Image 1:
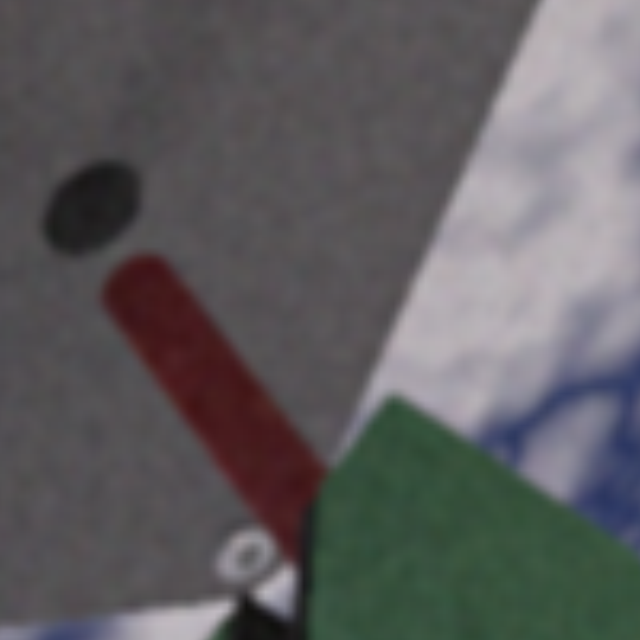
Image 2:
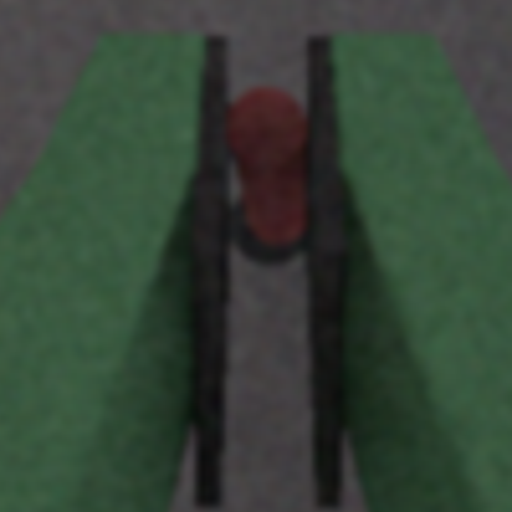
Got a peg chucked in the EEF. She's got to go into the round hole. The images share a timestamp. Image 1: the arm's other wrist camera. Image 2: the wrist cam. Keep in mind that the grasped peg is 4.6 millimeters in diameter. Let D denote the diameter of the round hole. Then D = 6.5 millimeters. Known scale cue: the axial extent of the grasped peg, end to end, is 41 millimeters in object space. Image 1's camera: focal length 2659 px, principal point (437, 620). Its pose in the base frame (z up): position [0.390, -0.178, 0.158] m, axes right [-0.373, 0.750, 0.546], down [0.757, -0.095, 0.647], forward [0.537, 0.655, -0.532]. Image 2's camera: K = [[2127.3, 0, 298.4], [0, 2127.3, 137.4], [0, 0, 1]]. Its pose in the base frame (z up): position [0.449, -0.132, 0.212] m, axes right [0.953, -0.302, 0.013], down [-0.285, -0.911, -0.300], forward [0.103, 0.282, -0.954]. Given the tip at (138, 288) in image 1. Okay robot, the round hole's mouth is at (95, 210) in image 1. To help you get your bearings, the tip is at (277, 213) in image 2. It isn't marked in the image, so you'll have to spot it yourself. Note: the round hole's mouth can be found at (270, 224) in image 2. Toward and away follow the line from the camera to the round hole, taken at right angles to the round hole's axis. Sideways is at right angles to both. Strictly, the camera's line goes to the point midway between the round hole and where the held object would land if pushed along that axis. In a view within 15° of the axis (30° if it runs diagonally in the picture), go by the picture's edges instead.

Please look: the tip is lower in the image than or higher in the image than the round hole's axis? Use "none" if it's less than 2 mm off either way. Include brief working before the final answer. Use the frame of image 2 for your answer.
Tip at (277, 213), round hole at (270, 224)
Gap along the axis ≈ 7.5 mm
Pushed straight in, it lands at (277, 239)
Its miss has a component of 15.1 px toward the bottom of the picture
Scale that way ≈ 12.26 px/mm
Offset = 15.1 / 12.26 = 1.2 mm
Answer: none
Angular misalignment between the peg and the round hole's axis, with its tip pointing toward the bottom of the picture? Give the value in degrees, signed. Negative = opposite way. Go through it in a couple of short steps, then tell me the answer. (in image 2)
Tip at (277, 213)
30 mm back along its center line: (269, 154)
If it were straight, that would be at (279, 85)
The difference has a component of 68.0 px toward the bottom of the picture
At about 15.42 px/mm, that's 68.0 / 15.42 = 4.4 mm
Its tail end leans asin(4.4 / 30) = 8° that way, so its tip points toward the top of the picture
Answer: -8
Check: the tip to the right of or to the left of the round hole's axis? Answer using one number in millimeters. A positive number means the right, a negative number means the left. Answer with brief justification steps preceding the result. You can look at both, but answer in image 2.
Tip at (277, 213), round hole at (270, 224)
Gap along the axis ≈ 7.5 mm
Pushed straight in, it lands at (277, 239)
Its miss has a component of 7.4 px to the right
Scale that way ≈ 12.68 px/mm
Offset = 7.4 / 12.68 = 0.6 mm
Answer: 0.6
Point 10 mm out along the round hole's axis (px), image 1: (180, 310)
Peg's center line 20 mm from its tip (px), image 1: (290, 492)
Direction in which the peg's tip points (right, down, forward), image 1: [-0.46, -0.60, 0.65]
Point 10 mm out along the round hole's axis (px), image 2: (270, 189)
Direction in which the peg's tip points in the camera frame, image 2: [0.01, 0.16, 0.99]
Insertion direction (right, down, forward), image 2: [-0.01, 0.30, 0.95]
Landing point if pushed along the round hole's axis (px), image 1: (75, 212)
